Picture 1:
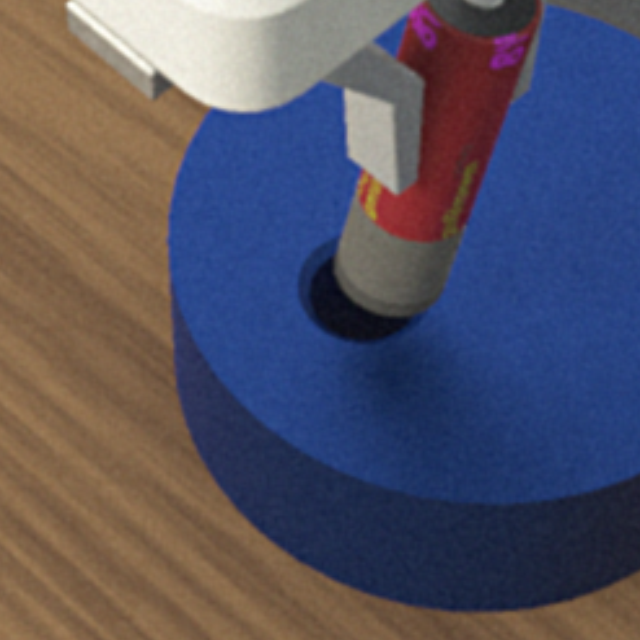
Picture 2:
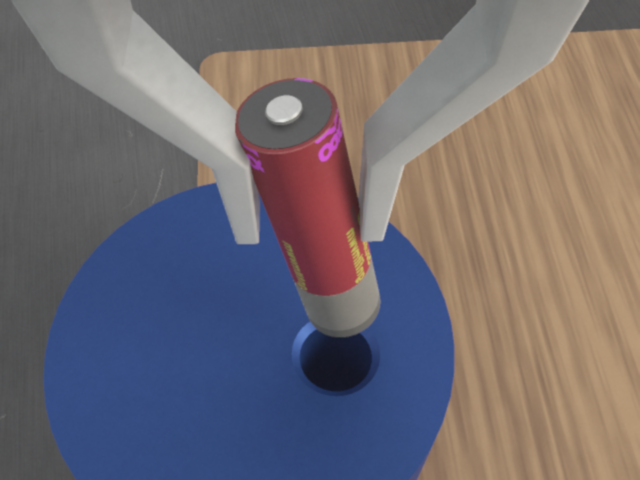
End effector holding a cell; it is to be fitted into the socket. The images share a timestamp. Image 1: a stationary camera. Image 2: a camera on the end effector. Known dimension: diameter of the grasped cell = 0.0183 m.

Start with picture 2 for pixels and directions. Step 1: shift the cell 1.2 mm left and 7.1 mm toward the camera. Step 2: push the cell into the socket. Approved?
No. Tilt the cell's tail end 11° right and 3° toward the camera, pivoting on its tip. Then make that move, and push it straight in.
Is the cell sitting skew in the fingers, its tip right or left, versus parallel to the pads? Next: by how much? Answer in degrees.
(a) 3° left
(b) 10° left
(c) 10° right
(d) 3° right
c
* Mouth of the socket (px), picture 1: [364, 287]
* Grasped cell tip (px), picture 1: [389, 272]
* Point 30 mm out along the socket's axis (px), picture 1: [370, 182]
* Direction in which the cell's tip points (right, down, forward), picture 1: [-0.14, 0.68, 0.72]
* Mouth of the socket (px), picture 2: [335, 353]
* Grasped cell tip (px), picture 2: [343, 304]
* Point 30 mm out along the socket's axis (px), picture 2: [338, 298]
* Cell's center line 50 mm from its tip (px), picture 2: [302, 170]
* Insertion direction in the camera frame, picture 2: [0.00, 0.54, 0.84]
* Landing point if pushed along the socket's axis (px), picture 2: [341, 329]
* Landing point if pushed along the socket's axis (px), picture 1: [386, 318]
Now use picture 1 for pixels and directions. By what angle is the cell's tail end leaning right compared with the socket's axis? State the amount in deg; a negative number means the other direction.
+10
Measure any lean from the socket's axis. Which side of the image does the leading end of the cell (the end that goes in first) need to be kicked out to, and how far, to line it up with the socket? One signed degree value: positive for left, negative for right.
-10°
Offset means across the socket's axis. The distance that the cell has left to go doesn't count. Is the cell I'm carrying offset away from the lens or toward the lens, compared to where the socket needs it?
It's offset toward the lens.
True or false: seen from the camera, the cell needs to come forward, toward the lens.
False
